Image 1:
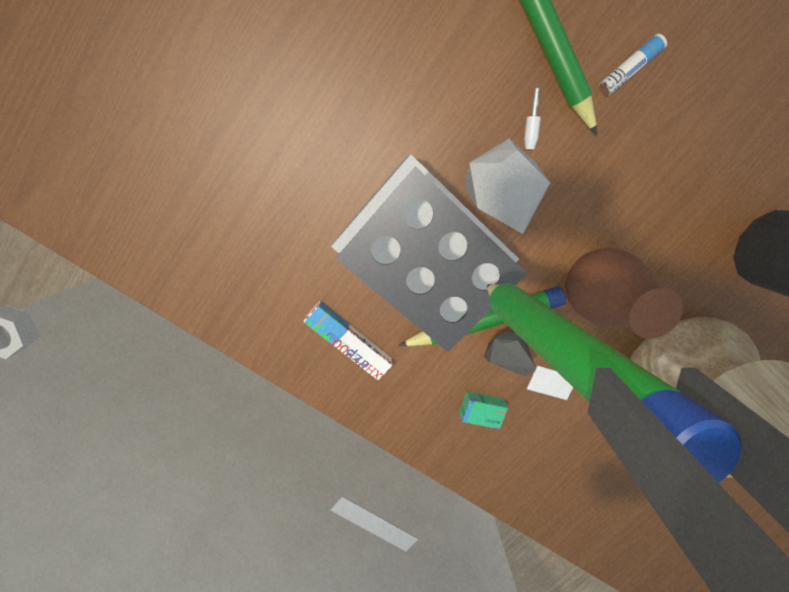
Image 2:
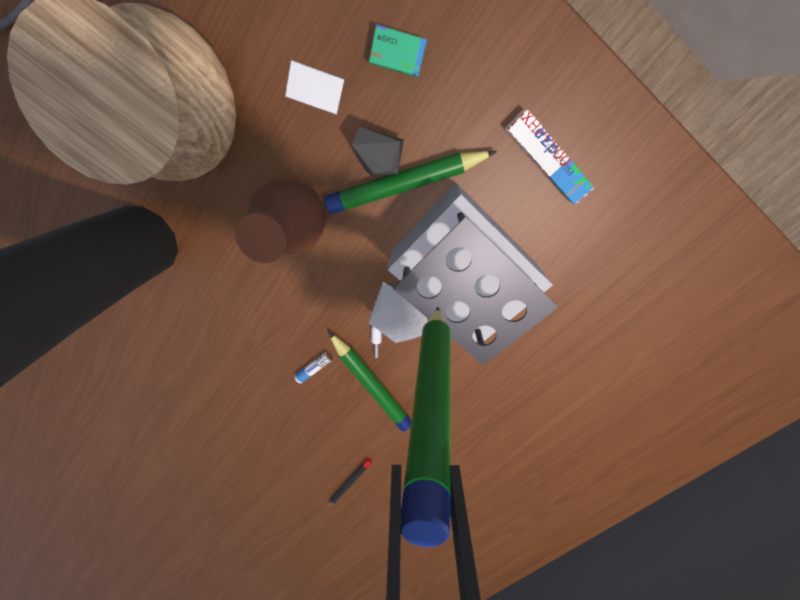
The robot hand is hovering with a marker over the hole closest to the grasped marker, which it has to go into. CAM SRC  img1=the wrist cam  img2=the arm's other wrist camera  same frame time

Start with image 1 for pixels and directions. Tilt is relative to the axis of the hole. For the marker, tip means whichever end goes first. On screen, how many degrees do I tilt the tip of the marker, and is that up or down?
3°, up
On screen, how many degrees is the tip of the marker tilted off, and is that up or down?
3°, down
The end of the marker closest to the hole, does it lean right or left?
It leans left.
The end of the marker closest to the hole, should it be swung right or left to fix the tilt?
It should be swung right.
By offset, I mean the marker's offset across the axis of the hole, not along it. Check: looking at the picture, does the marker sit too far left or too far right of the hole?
Too far left
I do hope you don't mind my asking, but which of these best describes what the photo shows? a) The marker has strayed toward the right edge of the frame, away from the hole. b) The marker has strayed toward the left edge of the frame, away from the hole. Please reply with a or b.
b
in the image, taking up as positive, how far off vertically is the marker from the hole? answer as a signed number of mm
+2 mm
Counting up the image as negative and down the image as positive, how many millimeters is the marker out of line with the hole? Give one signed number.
-2 mm
